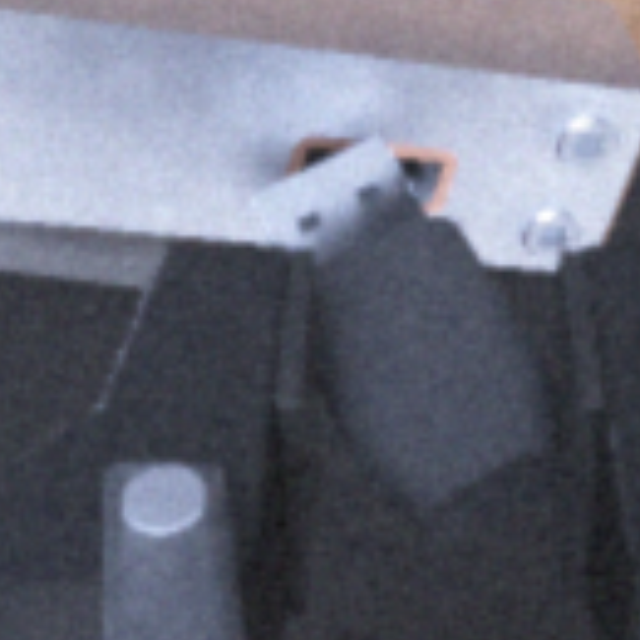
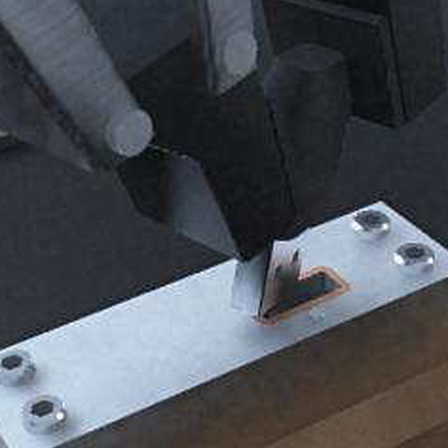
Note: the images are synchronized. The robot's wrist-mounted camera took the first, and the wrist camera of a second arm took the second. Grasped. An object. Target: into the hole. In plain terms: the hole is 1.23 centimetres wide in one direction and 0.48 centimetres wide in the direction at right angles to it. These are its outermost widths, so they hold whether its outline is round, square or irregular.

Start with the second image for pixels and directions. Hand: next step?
Swing the object's tail end 12 degrees left and 7 degrees to the near side, pivoting on its tip. Roll it 31 degrees clockwise, as seen from its tail end. Move the object 4.1 mm right and 2.1 mm to the far side. Then push it straight in.

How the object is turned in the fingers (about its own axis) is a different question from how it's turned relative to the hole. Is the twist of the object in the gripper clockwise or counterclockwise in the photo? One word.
counterclockwise

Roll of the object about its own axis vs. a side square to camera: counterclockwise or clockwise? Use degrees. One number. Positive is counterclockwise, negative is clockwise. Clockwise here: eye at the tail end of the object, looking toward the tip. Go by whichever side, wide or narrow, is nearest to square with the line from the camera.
-21
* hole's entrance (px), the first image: (370, 176)
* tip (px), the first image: (321, 181)
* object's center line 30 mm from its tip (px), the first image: (472, 452)
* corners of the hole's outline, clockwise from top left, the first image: (307, 146), (446, 161), (431, 204), (294, 190)
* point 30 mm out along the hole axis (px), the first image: (434, 439)
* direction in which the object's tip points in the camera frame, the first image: [-0.39, -0.57, 0.72]
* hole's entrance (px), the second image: (295, 294)
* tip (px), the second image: (264, 294)
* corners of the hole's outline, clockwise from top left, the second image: (247, 301), (323, 270), (343, 287), (266, 320)
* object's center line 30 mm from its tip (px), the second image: (305, 86)
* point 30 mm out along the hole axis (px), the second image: (287, 99)
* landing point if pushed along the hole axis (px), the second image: (264, 305)
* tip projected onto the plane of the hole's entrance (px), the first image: (318, 167)
